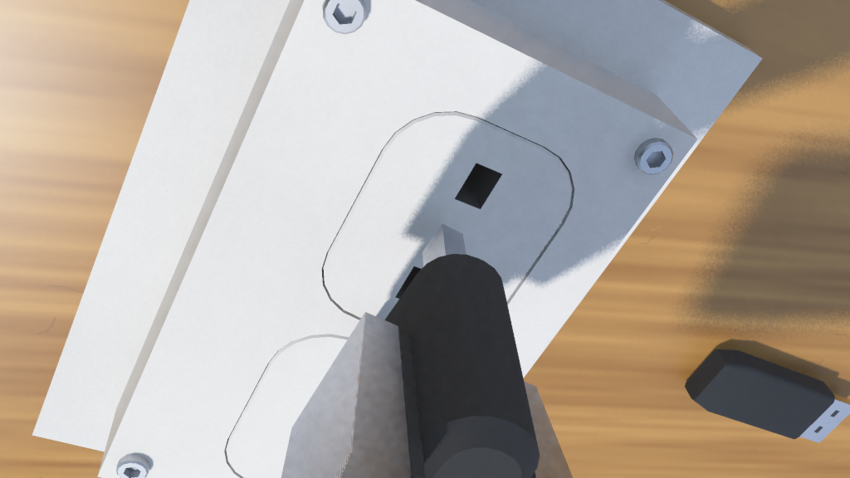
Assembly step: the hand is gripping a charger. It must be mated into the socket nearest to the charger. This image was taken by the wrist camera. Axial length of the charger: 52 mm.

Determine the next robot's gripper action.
Tilt the charger's back end 5° to the right and 3° away from the viewer, pivoting on its tip. Turn it 3° anticlockwise, as seen from its back end. Move the charger 8.1 mm to the right and 6.6 mm toward the viewer. Then push it straight in.
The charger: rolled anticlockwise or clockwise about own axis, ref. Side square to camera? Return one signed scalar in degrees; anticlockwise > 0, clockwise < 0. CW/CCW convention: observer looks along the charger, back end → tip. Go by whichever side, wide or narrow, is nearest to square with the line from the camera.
-32
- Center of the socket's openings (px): x=446, y=238
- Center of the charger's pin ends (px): x=409, y=288
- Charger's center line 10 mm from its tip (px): x=410, y=324
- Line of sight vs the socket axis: 34°
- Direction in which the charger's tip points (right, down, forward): [-0.04, -0.53, 0.85]
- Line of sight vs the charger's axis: 35°
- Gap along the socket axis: 2.9 mm
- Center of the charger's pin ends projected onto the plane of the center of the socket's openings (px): x=407, y=278
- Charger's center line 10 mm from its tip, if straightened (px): x=415, y=325
